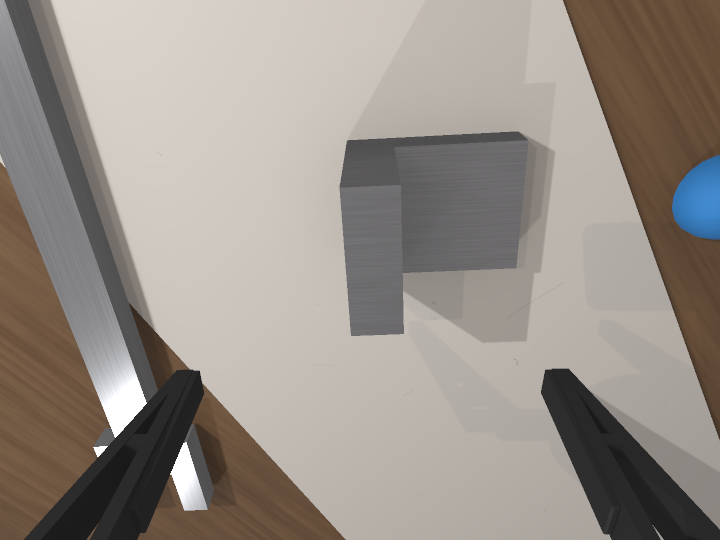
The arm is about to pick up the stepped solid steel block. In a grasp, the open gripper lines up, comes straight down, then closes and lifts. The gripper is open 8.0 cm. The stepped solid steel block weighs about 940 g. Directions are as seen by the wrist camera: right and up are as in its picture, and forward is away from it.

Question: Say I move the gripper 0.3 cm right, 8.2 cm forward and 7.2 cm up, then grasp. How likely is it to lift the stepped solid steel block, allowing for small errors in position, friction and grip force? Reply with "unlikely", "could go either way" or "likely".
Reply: could go either way
